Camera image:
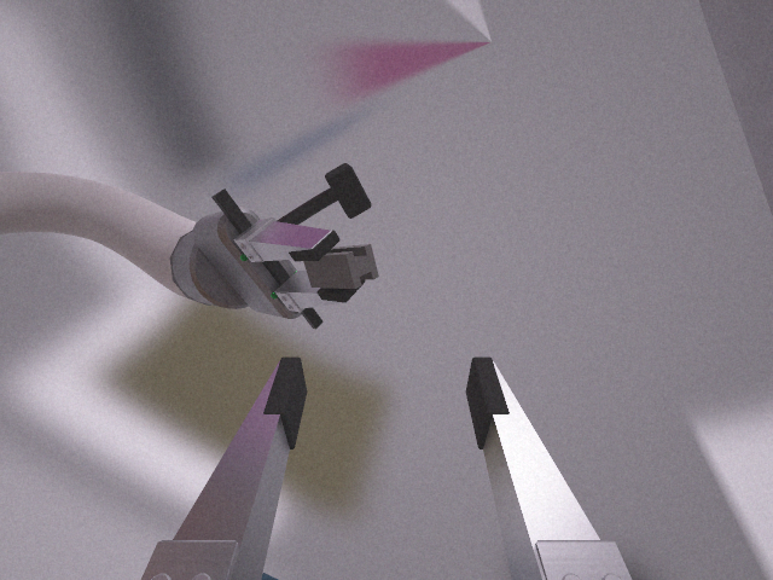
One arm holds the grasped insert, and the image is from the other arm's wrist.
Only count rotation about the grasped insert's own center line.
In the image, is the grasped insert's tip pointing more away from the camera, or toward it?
toward
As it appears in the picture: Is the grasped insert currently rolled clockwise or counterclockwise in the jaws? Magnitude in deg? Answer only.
clockwise, 20 degrees
